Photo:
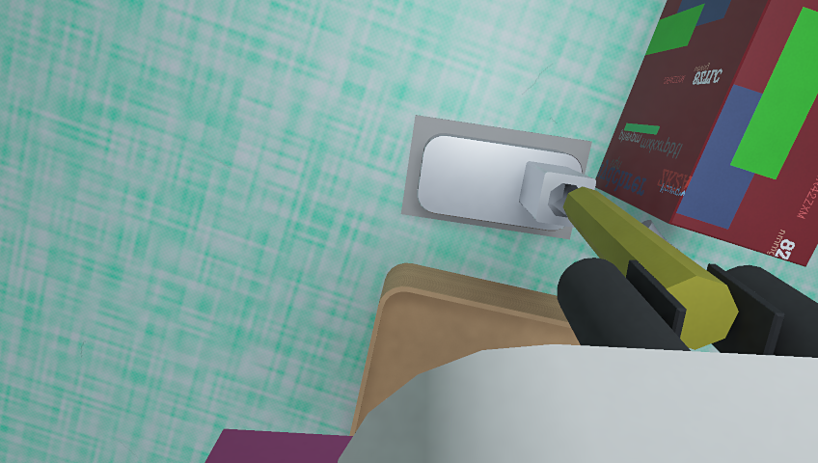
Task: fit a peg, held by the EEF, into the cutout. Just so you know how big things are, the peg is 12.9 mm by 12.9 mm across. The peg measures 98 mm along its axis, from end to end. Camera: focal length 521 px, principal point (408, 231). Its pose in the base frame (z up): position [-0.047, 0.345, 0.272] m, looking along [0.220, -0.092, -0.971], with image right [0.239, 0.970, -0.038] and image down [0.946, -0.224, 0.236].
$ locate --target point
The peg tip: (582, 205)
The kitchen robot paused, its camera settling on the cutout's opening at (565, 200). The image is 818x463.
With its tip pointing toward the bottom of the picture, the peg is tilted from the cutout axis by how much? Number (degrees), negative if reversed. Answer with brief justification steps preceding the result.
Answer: Tip at (582, 205)
50 mm back along its center line: (621, 242)
If it were straight, that would be at (637, 241)
The difference has a component of 1.4 px toward the bottom of the picture
At about 3.69 px/mm, that's 1.4 / 3.69 = 0.4 mm
Its back end leans asin(0.4 / 50) = 0° that way
Answer: 0
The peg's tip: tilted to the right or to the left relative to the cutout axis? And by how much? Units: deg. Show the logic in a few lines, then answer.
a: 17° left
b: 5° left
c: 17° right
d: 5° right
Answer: Tip at (582, 205)
50 mm back along its center line: (621, 242)
If it were straight, that would be at (637, 241)
The difference has a component of 15.6 px to the left
At about 3.85 px/mm, that's 15.6 / 3.85 = 4.1 mm
Its back end leans asin(4.1 / 50) = 5° that way, so its tip points to the right
Answer: d
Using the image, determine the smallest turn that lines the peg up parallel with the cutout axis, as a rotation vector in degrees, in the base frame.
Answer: [-5, 1, 0]
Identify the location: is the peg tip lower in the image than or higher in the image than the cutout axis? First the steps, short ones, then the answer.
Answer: Tip at (582, 205), cutout at (565, 200)
Gap along the axis ≈ 22.7 mm
Pushed straight in, it lands at (566, 194)
Its miss has a component of 5.7 px toward the top of the picture
Scale that way ≈ 2.48 px/mm
Offset = 5.7 / 2.48 = 2.3 mm
Answer: higher
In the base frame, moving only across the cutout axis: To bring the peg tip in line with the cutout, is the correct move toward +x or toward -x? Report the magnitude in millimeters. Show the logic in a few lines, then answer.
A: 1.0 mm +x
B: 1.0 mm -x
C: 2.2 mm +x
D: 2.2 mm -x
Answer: Move to the right ≈ -0.2 mm, along [0.24, 0.97, 0.00]
Move toward the bottom of the picture ≈ 2.3 mm, along [0.97, -0.24, 0.00]
x: -0.2 × 0.24 + 2.3 × 0.97 = 2.2 mm
Answer: C
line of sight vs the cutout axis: 18°
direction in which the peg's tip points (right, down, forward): [0.12, -0.24, 0.96]
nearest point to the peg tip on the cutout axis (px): (581, 211)
